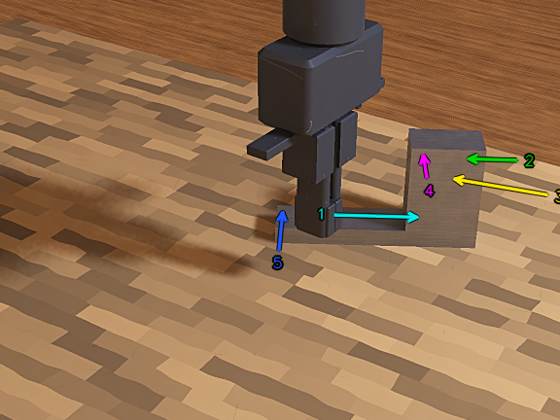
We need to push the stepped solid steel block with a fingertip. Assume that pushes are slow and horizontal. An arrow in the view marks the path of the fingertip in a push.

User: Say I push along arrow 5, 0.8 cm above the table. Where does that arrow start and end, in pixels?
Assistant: From (279, 249) to (282, 212)

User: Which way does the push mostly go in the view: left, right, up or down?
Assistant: up

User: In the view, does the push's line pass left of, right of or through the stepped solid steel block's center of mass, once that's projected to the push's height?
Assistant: Left of it

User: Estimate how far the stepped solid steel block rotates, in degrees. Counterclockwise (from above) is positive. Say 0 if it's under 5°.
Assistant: -20
